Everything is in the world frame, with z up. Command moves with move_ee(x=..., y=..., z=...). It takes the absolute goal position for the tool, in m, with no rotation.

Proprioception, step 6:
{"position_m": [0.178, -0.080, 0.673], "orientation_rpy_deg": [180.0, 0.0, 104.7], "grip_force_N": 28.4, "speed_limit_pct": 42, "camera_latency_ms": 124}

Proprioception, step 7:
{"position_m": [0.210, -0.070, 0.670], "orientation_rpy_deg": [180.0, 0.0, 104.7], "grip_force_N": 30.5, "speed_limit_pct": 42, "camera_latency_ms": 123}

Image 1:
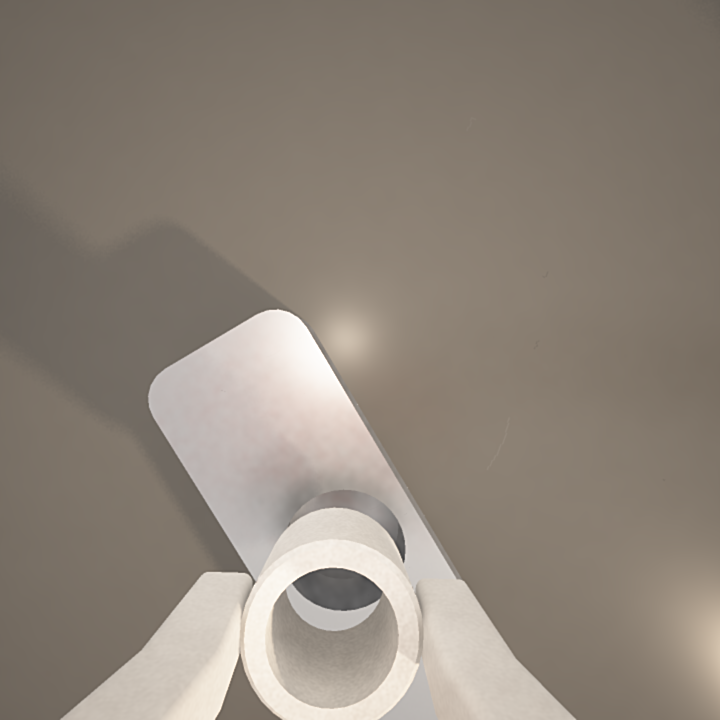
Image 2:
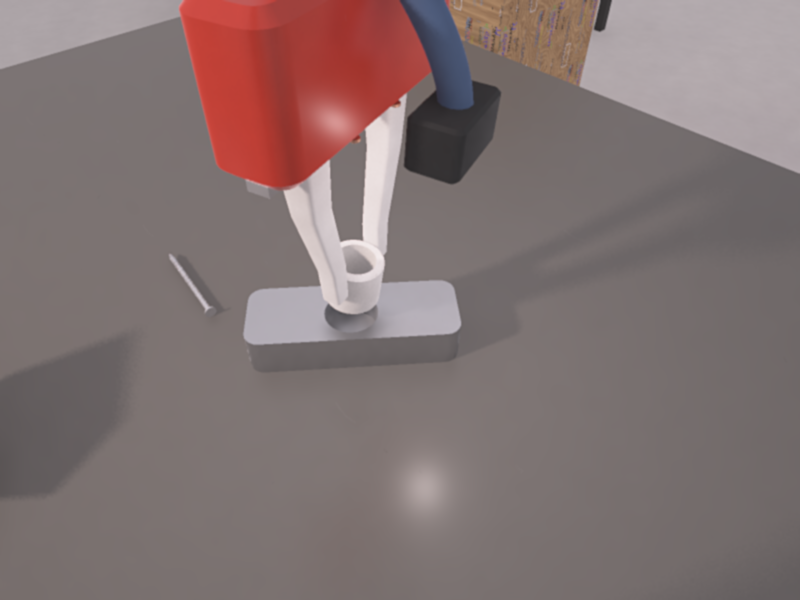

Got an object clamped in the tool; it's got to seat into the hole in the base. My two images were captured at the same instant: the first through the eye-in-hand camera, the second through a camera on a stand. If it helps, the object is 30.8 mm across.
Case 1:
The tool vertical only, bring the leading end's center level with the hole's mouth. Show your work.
Now at [0.210, -0.070, 0.670]
Move by [0.000, 0.000, -0.014]
x: 0.210 + 0.000 = 0.210
y: -0.070 + 0.000 = -0.070
z: 0.670 - 0.014 = 0.656
=> move_ee(x=0.210, y=-0.070, z=0.656)
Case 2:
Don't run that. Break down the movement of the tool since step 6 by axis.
[0.032, 0.010, -0.003]
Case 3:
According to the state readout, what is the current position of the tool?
[0.210, -0.070, 0.670]
